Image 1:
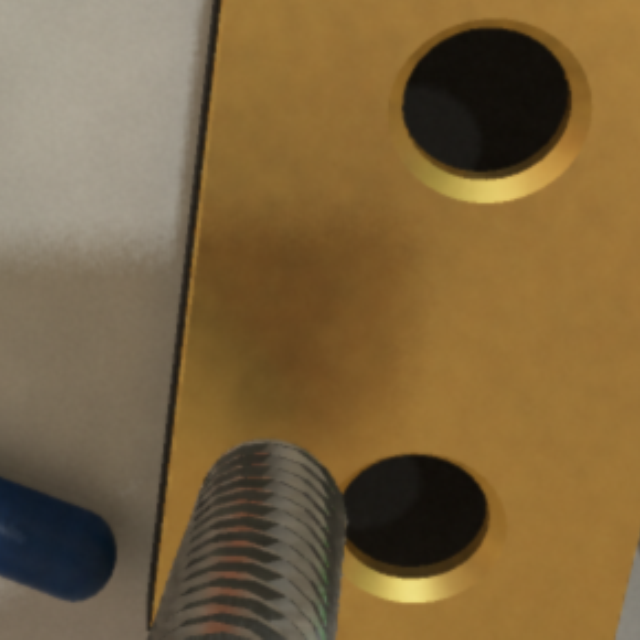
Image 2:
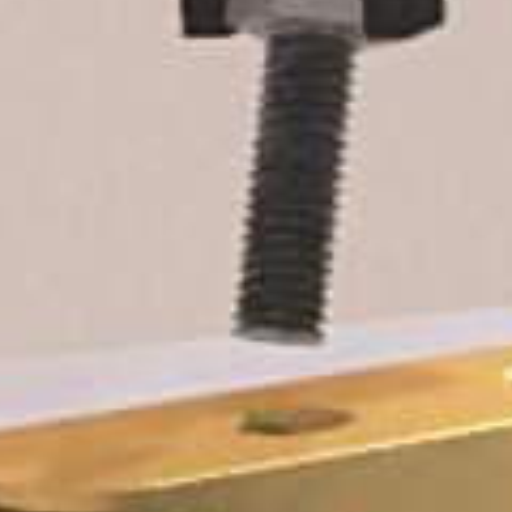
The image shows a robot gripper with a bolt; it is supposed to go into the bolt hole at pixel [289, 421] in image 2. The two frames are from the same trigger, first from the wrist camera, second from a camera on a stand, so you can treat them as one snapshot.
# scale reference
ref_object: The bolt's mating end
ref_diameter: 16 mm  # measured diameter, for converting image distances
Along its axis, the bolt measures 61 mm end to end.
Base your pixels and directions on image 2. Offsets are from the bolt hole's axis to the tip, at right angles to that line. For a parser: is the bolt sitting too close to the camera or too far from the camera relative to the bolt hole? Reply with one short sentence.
It is too far from the camera.
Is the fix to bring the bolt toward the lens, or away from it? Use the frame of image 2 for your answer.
Toward the lens, 19.8 mm.
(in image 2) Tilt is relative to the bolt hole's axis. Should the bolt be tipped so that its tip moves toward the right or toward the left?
Its tip should move toward the right.
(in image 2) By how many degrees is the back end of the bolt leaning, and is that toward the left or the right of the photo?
8.9°, toward the right.
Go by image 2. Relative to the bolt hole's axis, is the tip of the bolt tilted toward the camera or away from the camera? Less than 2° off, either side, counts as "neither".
Toward
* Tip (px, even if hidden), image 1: (271, 510)
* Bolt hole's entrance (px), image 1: (414, 529)
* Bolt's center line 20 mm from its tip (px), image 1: (247, 621)
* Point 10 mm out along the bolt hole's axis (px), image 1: (426, 603)
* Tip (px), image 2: (277, 340)
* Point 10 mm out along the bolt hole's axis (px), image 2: (286, 358)
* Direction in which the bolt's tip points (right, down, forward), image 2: [-0.11, 0.99, 0.02]
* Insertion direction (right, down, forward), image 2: [0.06, 0.96, 0.28]
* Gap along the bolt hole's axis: 9.4 mm
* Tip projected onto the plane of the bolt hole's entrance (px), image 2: (279, 397)
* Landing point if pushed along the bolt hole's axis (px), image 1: (271, 445)
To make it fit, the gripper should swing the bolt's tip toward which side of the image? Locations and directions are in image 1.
Left
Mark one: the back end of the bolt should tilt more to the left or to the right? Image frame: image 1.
right
